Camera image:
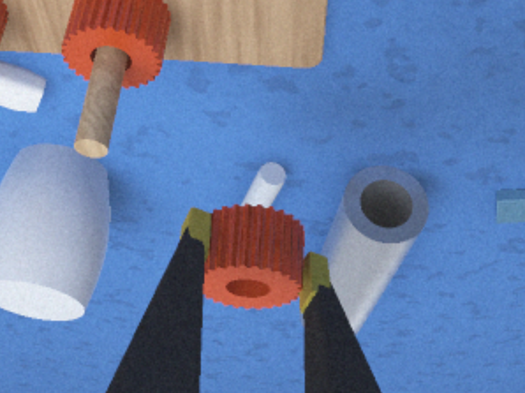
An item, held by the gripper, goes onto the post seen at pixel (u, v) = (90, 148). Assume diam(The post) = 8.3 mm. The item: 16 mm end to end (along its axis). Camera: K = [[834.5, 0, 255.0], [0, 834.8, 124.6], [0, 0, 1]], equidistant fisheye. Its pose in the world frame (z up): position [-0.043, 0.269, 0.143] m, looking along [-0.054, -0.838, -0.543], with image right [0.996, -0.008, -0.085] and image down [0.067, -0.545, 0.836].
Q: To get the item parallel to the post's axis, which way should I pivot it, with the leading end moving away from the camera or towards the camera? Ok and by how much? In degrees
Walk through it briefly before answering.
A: Leading end at [252, 229]
10 mm back along its center line: [249, 265]
If it were straight, that would be at [249, 265]
The difference has a component of 0.7 px towards the camera
At about 1.66 px/mm, that's 0.7 / 1.66 = 0.4 mm
Its back end leans asin(0.4 / 10) = 2° that way, so its leading end points away from the camera
Final answer: Towards, 2°

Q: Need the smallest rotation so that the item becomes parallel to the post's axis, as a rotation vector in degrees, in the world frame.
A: [2, -1, 0]

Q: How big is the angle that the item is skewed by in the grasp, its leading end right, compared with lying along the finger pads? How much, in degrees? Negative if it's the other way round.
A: -8

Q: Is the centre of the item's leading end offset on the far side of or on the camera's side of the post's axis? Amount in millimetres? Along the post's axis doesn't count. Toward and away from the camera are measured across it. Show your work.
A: Leading end at [252, 229], post at [90, 148]
Gap along the axis ≈ 6.8 mm
Pushed straight on, it lands at [254, 205]
Its miss has a component of 30.8 px away from the camera
Scale that way ≈ 1.96 px/mm
Offset = 30.8 / 1.96 = 15.7 mm
Final answer: Far side, 15.7 mm

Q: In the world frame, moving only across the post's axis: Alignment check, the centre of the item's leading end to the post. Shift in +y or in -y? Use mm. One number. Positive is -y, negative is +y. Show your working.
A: Move right ≈ -41.8 mm, along [0.99, -0.16, 0.00]
Move away from the camera ≈ -15.8 mm, along [-0.16, -0.99, 0.00]
y: -41.8 × -0.16 + -15.8 × -0.99 = 22.3 mm
Final answer: -22.3

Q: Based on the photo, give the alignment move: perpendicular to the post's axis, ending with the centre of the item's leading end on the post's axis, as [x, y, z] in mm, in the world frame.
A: [-38.7, 22.4, 0.0]

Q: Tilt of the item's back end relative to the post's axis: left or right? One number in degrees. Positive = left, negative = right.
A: -1

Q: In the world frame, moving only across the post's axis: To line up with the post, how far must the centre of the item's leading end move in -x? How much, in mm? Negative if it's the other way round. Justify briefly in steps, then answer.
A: Move right ≈ -41.8 mm, along [0.99, -0.16, 0.00]
Move away from the camera ≈ -15.8 mm, along [-0.16, -0.99, 0.00]
x: -41.8 × 0.99 + -15.8 × -0.16 = -38.9 mm
Final answer: 38.9

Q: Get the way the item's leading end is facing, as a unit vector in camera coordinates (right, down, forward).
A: [0.06, -0.82, 0.57]

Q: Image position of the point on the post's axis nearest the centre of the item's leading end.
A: [85, 173]
